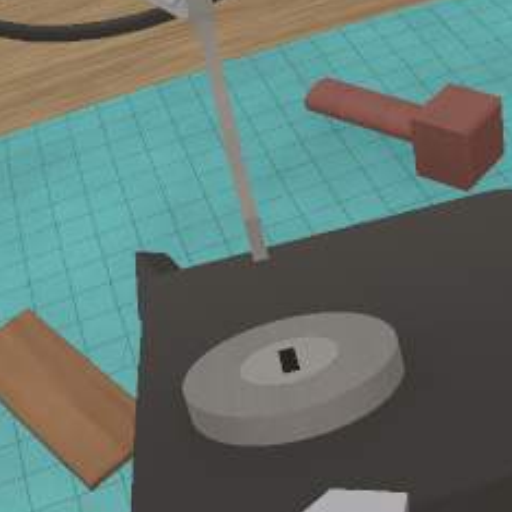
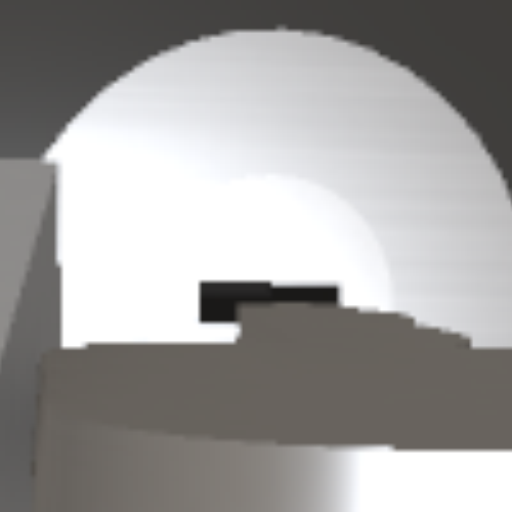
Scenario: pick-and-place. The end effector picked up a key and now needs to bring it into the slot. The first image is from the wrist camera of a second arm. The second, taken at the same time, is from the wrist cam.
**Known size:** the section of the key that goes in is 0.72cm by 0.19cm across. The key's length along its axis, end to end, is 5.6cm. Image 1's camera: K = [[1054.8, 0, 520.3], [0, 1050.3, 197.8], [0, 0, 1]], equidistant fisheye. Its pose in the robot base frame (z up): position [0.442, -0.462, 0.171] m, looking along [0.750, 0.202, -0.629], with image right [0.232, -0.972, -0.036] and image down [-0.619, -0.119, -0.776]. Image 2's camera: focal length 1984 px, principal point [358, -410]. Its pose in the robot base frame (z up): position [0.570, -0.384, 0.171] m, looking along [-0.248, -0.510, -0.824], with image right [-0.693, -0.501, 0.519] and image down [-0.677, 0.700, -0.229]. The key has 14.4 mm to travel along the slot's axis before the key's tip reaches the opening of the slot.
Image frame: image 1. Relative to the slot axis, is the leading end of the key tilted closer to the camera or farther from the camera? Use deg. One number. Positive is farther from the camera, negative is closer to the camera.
0
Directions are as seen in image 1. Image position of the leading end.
[260, 257]
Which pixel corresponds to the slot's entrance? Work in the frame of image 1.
[288, 360]
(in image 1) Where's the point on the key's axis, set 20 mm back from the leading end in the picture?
[222, 102]
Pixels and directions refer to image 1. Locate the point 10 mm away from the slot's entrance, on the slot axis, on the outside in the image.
[269, 289]
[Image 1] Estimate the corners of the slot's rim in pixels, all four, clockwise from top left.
[277, 351], [293, 346], [300, 370], [283, 374]
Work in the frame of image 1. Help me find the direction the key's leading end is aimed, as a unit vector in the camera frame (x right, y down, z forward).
[0.16, 0.94, 0.31]
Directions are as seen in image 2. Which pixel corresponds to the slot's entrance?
[270, 304]
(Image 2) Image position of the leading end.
[308, 324]
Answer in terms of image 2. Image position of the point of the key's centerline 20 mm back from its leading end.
[384, 364]
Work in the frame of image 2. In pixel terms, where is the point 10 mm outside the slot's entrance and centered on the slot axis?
[295, 317]
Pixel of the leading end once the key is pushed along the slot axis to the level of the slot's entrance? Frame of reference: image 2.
[269, 305]
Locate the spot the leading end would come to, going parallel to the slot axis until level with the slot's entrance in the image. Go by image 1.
[288, 360]
